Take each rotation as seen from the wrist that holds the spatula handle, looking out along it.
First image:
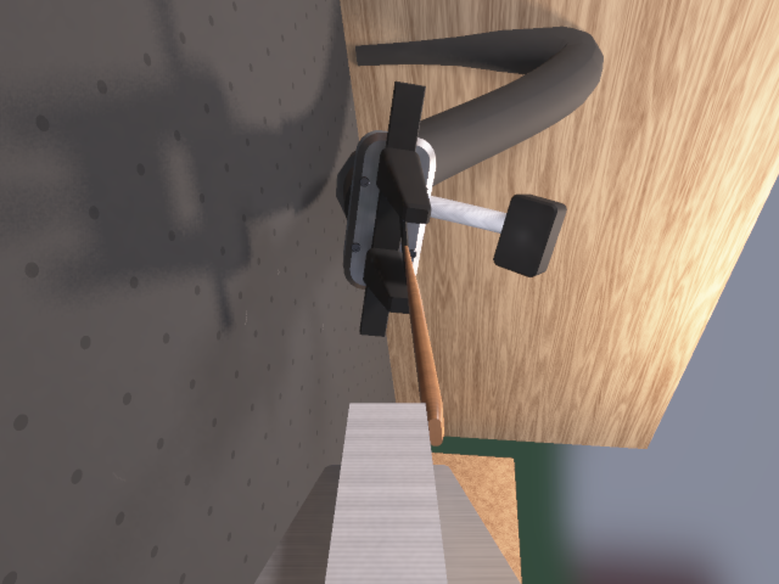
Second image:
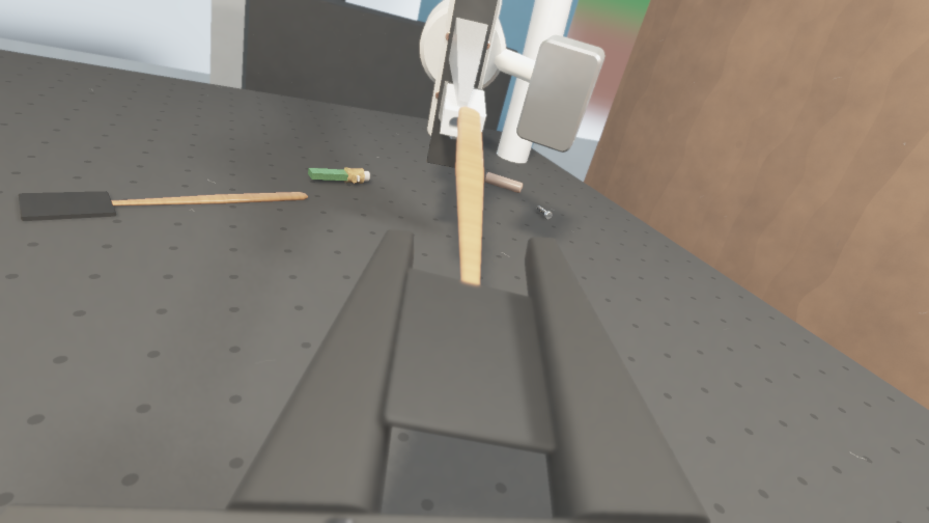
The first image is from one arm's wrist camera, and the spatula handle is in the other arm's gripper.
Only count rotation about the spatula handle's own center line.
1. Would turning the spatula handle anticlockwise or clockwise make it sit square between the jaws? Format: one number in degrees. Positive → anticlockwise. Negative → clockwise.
+14
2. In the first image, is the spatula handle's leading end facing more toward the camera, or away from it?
Toward
